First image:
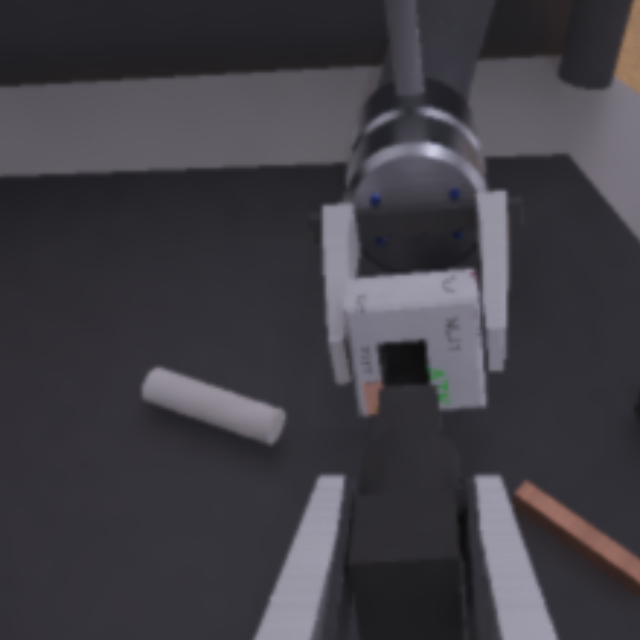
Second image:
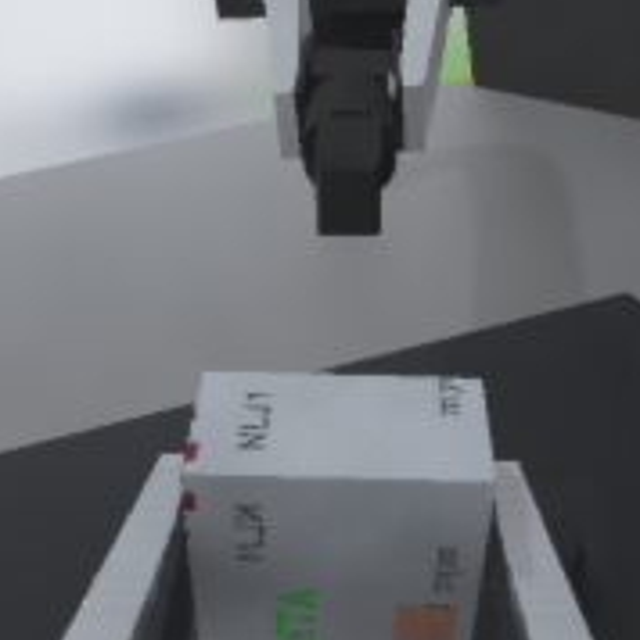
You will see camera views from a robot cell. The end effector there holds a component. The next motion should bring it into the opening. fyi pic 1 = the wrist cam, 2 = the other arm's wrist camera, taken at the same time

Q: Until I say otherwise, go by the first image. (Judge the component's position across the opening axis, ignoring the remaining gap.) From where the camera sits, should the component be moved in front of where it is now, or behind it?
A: behind

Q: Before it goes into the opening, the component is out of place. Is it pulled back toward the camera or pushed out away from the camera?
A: Pulled back

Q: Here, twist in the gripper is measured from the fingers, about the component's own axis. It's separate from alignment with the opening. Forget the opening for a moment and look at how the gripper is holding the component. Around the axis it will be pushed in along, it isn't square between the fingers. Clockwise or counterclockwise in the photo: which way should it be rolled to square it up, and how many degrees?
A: clockwise, 4 degrees

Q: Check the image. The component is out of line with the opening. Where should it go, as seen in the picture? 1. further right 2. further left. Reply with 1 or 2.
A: 2

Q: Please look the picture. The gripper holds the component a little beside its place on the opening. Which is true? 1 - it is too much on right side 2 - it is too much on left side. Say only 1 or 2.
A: 1
